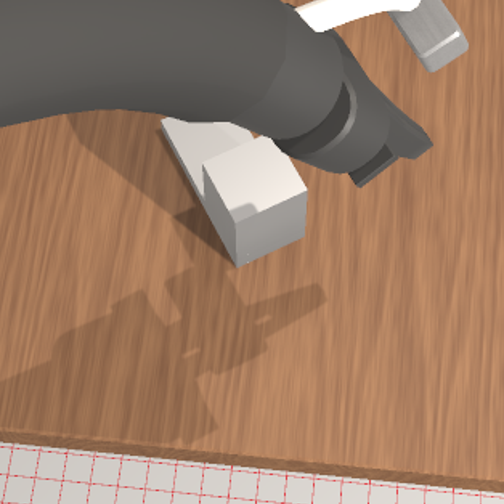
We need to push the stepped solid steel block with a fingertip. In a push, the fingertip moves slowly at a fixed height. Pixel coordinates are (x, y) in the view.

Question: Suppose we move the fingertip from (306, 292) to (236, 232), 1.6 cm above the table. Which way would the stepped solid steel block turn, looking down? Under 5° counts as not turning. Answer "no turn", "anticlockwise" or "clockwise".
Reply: clockwise
